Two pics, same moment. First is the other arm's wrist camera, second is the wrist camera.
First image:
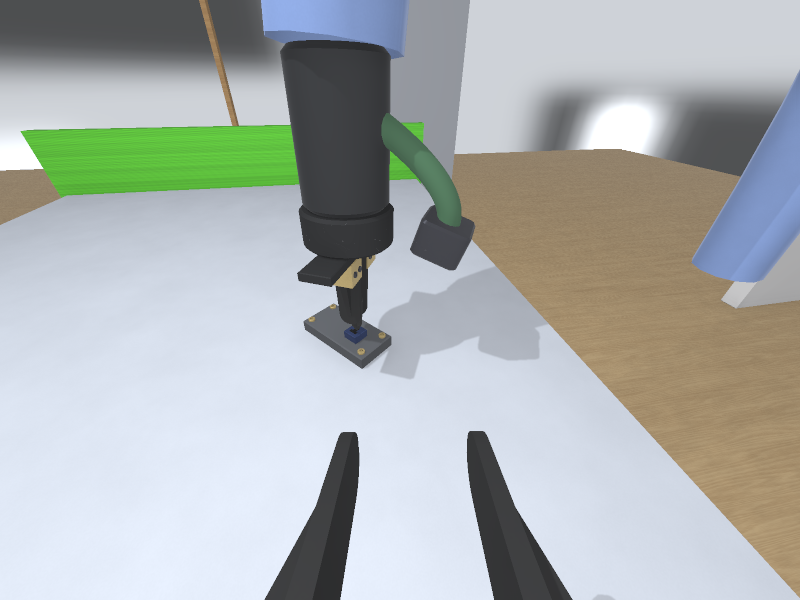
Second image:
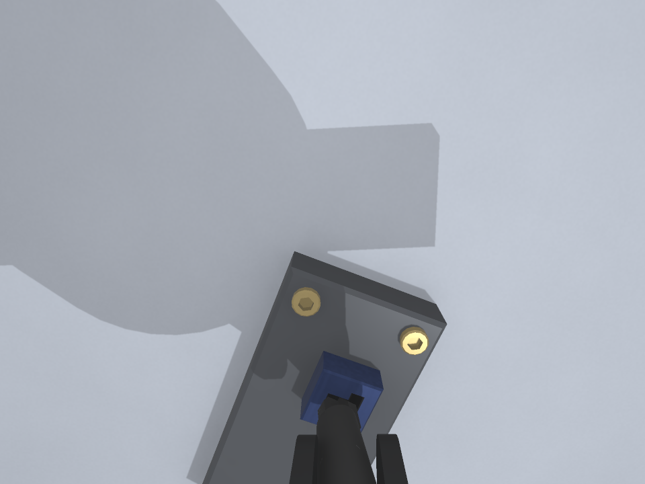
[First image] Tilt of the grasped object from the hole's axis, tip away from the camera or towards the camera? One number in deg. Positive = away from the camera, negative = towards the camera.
+6

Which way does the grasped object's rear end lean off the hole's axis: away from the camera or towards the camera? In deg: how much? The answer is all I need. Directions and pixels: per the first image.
6° towards

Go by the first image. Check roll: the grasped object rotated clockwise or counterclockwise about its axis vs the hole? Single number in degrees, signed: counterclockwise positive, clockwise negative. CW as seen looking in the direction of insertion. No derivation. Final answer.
-7

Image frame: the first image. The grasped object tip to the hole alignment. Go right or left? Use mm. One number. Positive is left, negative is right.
+1.9

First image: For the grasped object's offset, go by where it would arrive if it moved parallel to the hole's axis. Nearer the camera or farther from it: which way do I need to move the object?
Nearer the camera.

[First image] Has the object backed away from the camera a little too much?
Yes
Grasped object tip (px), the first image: (357, 328)
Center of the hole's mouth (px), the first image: (355, 330)
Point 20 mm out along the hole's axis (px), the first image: (353, 310)
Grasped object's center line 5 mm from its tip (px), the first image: (357, 324)
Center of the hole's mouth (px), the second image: (341, 405)
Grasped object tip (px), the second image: (333, 402)
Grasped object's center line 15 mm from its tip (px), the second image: (340, 453)
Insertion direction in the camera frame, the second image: [0.01, -0.30, 0.95]
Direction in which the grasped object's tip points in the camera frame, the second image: [-0.07, -0.23, 0.97]
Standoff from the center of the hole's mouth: 0.3 mm
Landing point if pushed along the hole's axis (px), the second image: (333, 400)
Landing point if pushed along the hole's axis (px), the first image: (357, 329)
